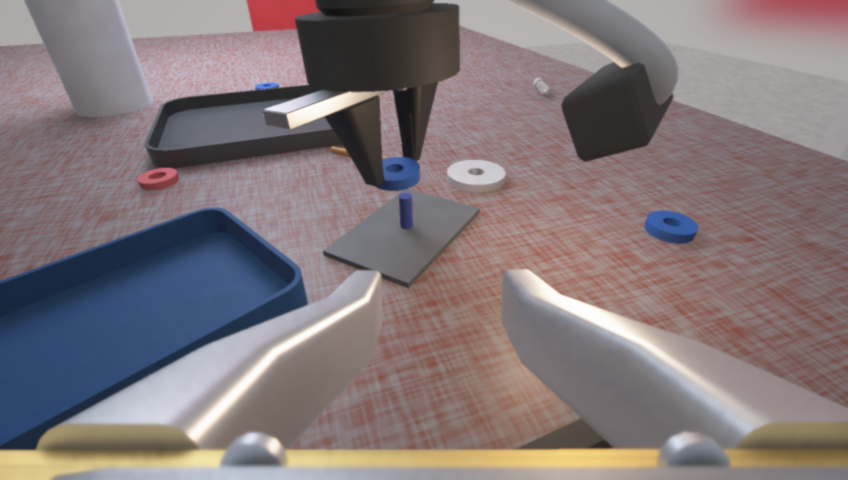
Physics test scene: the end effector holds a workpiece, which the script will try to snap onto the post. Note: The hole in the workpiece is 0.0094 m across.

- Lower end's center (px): (395, 178)
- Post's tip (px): (405, 195)
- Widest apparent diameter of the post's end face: 13 px
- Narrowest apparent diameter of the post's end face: 6 px
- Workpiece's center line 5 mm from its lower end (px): (394, 170)
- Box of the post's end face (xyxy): [398, 192, 412, 198]
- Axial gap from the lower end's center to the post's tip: 12.2 mm
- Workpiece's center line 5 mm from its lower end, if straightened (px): (395, 169)
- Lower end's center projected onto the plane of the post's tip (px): (396, 199)
